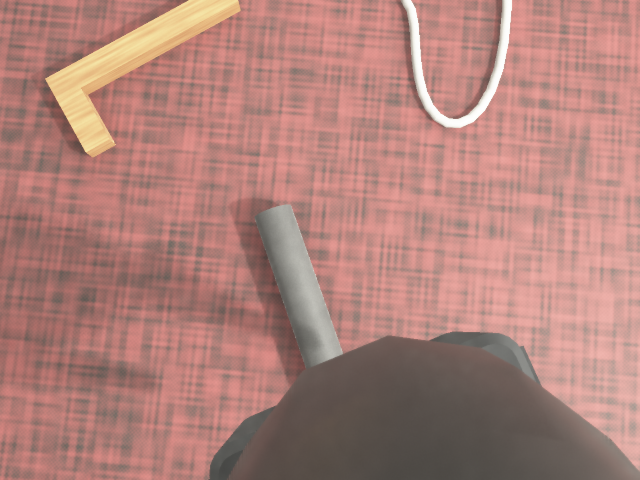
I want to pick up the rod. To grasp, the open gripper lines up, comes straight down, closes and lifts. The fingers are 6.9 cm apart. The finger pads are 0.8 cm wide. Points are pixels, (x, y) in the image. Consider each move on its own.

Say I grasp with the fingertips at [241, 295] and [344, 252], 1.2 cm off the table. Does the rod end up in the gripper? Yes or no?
Yes

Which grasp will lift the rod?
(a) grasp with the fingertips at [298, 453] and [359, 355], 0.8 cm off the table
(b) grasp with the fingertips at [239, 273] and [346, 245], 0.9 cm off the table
(b)

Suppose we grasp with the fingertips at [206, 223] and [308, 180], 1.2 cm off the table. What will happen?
The fingers miss it, and close on air.

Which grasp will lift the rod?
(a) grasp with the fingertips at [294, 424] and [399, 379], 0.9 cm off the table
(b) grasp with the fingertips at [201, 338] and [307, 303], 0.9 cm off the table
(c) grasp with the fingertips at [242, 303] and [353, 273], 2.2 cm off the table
(a)

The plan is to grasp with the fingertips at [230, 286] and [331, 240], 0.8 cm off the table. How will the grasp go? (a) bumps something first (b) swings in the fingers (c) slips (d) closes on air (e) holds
e

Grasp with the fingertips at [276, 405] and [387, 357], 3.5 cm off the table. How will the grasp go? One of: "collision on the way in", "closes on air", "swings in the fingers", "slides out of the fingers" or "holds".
closes on air

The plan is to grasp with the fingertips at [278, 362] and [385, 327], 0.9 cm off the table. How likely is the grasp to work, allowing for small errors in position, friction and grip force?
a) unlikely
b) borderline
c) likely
c
